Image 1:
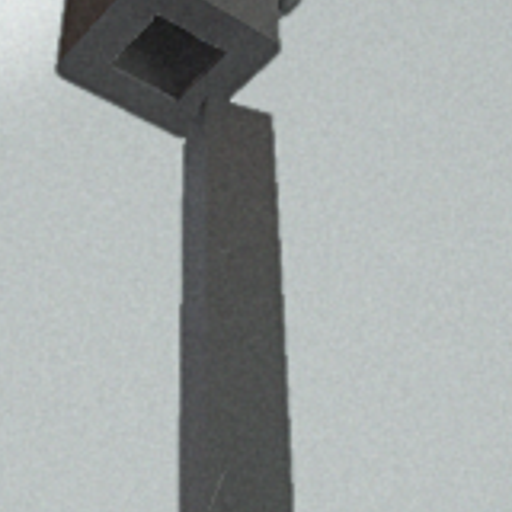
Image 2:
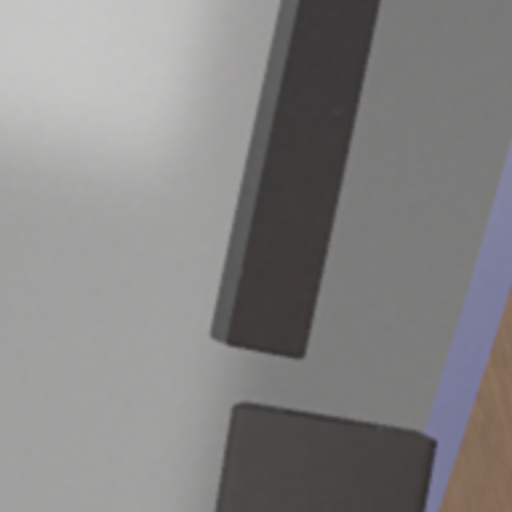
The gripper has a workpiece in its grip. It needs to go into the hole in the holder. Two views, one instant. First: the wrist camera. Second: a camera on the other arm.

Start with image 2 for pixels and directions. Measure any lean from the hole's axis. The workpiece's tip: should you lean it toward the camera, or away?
toward

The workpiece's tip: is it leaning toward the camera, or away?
away

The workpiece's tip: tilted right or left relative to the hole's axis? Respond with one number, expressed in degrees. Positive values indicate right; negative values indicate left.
-2.6

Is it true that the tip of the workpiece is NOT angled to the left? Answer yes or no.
no

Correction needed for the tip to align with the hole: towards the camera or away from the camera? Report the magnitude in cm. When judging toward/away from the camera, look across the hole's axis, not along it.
Towards, 0.03 cm

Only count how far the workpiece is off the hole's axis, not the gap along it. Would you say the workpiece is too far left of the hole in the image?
Yes

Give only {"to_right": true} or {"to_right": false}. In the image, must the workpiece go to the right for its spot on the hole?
{"to_right": true}

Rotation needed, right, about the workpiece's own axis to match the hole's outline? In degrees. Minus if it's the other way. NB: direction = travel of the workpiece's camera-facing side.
-17.5
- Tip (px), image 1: x=227, y=127
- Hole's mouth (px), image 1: x=166, y=59
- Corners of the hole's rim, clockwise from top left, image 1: x=157, y=16, x=223, y=54, x=175, y=100, x=110, y=66
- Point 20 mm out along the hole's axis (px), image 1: x=162, y=198
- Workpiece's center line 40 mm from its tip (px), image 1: x=233, y=433
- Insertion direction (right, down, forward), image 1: [0.01, -0.88, 0.48]
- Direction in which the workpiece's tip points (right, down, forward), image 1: [0.00, -0.83, 0.55]
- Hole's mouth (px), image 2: x=333, y=419
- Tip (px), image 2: x=255, y=349
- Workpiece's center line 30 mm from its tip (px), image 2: x=321, y=35
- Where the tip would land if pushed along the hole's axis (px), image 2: x=246, y=404
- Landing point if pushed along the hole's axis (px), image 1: x=226, y=94

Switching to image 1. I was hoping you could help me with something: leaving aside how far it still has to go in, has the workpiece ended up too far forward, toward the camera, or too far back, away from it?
back

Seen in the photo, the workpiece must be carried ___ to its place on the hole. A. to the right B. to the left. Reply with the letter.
B

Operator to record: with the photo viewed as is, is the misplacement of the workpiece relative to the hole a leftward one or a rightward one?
Rightward
